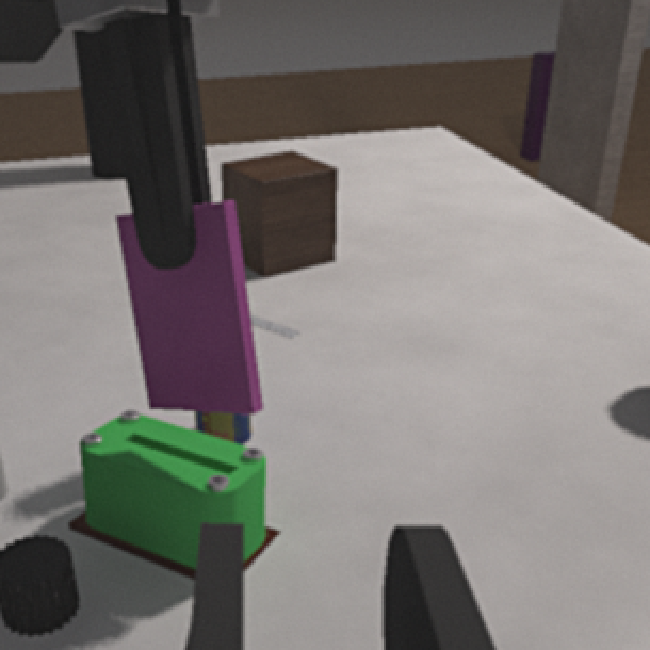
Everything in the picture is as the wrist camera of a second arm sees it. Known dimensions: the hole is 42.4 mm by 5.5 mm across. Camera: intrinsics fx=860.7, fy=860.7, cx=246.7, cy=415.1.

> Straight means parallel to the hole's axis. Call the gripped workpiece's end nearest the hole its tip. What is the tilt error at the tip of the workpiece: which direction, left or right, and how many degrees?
Right, 7.5°

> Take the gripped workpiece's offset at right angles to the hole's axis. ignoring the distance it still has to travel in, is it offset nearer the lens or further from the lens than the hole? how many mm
nearer the lens, 6 mm

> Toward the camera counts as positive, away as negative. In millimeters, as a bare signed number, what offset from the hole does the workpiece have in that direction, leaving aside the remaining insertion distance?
6

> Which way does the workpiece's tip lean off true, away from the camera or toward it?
Toward

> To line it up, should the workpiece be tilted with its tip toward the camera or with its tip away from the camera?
Tilt it 12.4° with its tip away from the camera.

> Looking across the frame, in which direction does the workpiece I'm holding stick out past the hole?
To the right.

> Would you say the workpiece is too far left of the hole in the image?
No
